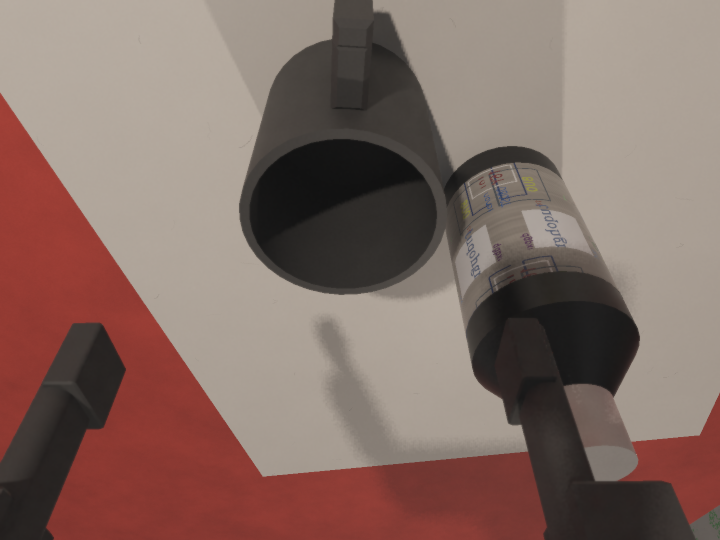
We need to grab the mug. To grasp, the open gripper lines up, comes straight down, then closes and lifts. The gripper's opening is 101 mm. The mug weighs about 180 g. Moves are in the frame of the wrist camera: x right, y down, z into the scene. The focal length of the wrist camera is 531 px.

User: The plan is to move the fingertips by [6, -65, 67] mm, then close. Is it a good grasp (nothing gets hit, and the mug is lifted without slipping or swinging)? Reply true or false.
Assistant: true
